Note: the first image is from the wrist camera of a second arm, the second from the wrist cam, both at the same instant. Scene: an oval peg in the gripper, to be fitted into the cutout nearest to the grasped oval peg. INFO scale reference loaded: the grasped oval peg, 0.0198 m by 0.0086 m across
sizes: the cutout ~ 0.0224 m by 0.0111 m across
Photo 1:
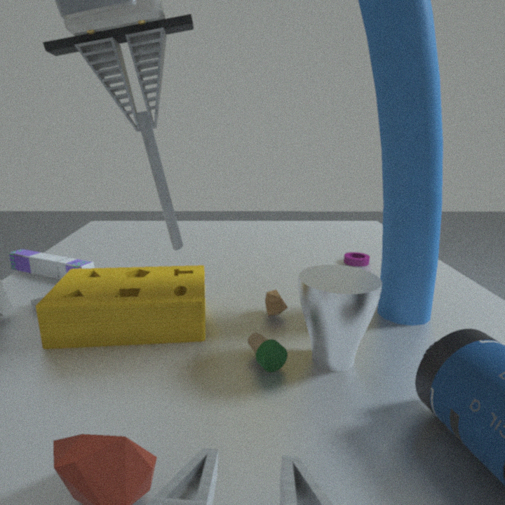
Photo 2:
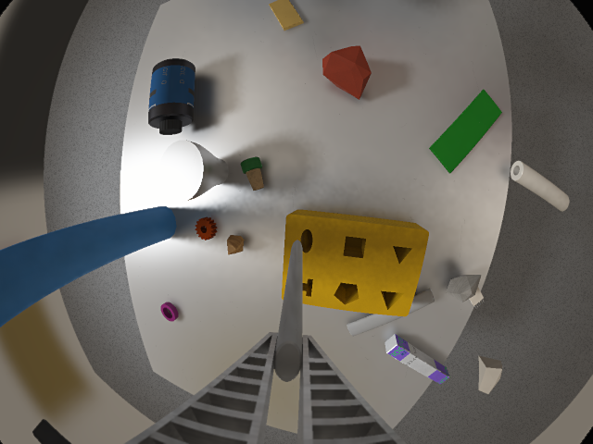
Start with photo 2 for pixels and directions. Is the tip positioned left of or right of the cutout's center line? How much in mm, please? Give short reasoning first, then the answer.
Tip at (296, 252), cutout at (306, 241)
Gap along the axis ≈ 39.6 mm
Pushed straight in, it lands at (306, 239)
Its miss has a component of 0.2 px right
Scale that way ≈ 1.09 px/mm
Offset = 0.2 / 1.09 = 0.2 mm
=> Right, 0.2 mm
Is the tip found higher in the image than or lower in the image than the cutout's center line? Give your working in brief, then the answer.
Tip at (296, 252), cutout at (306, 241)
Gap along the axis ≈ 39.6 mm
Pushed straight in, it lands at (306, 239)
Its miss has a component of 1.8 px up in the image
Scale that way ≈ 1.07 px/mm
Offset = 1.8 / 1.07 = 1.7 mm
=> Higher
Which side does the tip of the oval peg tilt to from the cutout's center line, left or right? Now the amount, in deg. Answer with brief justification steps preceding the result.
Tip at (296, 252)
50 mm back along its center line: (294, 284)
If it were straight, that would be at (274, 281)
The difference has a component of 18.8 px right
At about 1.84 px/mm, that's 18.8 / 1.84 = 10.2 mm
Its tail end leans asin(10.2 / 50) = 12° that way, so its tip points left
=> Left, 12°
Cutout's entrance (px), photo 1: (180, 290)
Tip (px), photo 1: (178, 247)
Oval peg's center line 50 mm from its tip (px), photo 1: (162, 187)
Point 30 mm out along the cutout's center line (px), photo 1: (178, 257)
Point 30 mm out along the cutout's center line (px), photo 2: (299, 251)
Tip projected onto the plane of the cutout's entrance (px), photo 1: (180, 291)
